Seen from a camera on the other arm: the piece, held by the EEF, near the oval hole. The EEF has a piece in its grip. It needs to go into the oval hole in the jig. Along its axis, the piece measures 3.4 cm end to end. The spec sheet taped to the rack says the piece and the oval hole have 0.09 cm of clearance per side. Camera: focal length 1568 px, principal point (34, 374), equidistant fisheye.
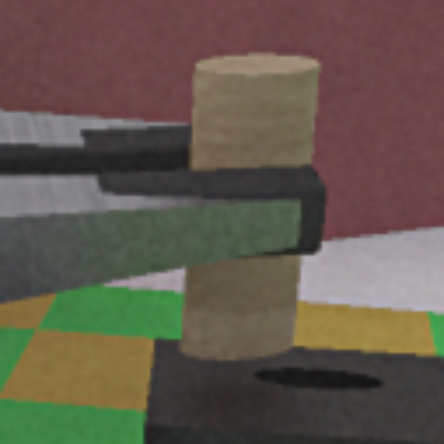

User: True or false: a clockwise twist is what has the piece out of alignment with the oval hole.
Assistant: False
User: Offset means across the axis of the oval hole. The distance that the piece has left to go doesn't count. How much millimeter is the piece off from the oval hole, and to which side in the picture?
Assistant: 9 mm to the left
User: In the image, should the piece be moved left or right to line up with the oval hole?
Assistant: Right
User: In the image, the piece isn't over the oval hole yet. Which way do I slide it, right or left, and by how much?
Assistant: Right, 9 mm
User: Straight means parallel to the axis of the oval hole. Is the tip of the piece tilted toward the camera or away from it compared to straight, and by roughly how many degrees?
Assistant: Away from the camera, 14°
